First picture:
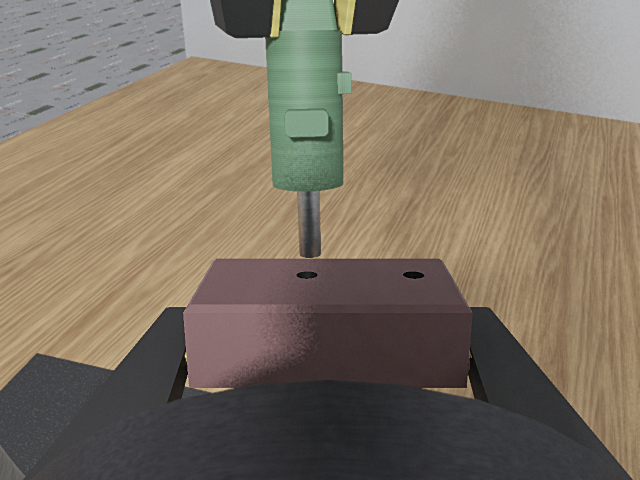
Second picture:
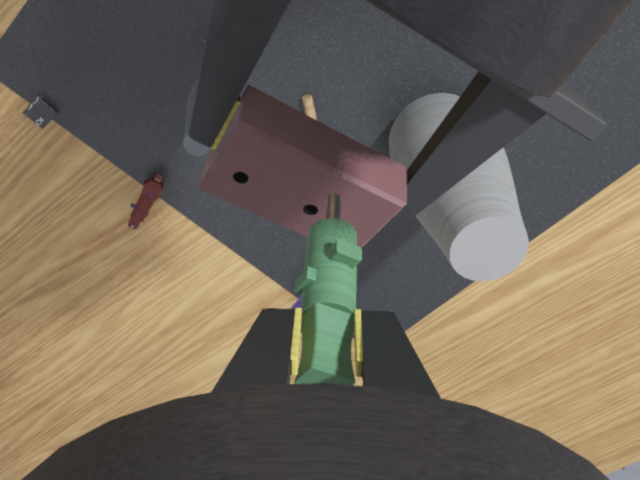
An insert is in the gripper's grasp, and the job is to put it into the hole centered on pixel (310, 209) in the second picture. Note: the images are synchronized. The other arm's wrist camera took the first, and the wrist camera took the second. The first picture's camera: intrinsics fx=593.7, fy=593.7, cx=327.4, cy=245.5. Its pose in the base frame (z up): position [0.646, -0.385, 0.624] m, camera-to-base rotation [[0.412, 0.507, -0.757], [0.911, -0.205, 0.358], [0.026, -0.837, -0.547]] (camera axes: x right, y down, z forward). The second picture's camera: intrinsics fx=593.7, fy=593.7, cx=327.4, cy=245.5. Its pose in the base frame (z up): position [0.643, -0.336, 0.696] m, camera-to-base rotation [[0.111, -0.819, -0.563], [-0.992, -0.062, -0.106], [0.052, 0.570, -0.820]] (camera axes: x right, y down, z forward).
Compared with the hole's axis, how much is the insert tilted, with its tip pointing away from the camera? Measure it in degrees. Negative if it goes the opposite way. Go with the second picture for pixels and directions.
0
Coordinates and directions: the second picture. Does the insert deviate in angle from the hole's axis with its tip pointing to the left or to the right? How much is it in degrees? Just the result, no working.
Left, 1°
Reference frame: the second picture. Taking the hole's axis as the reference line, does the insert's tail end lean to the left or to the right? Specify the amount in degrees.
Right, 1°
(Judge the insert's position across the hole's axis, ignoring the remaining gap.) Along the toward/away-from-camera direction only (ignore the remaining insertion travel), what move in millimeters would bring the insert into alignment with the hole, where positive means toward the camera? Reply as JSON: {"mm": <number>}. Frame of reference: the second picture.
{"mm": -14.7}
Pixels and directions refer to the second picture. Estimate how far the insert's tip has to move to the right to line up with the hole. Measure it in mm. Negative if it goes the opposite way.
-5.9
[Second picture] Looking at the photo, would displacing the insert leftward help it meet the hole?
Yes
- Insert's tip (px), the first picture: (310, 254)
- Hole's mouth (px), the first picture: (306, 275)
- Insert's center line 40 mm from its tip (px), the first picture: (302, 1)
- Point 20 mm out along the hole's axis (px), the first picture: (305, 176)
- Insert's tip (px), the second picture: (334, 198)
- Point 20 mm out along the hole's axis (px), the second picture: (303, 265)
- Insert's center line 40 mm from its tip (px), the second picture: (326, 335)
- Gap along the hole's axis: 9.5 mm
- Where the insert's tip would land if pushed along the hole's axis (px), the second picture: (336, 172)
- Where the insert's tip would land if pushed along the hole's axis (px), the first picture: (310, 306)
